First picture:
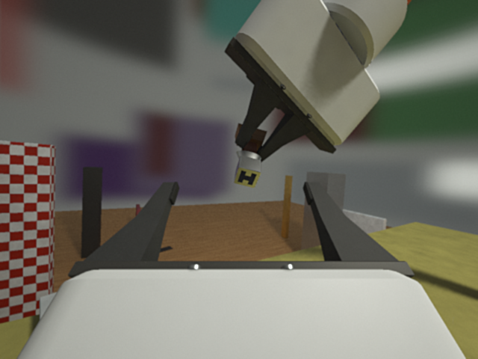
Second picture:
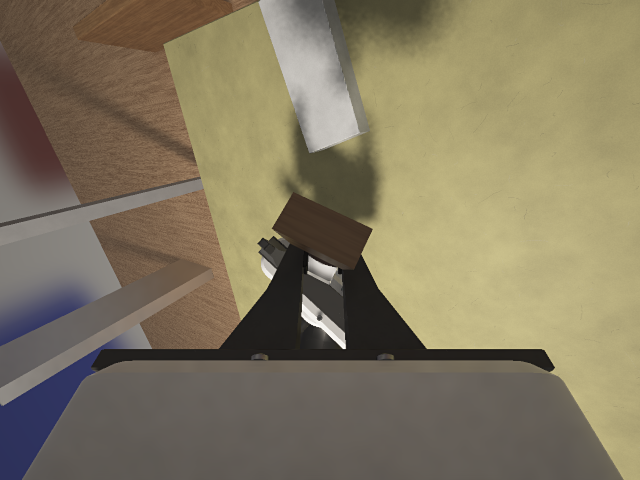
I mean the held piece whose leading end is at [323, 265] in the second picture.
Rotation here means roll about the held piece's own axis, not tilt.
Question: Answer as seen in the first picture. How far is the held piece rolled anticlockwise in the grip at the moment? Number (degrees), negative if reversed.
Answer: 27
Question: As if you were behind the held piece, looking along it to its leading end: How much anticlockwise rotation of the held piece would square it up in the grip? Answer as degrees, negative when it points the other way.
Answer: 27
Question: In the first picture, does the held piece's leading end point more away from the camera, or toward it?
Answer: toward
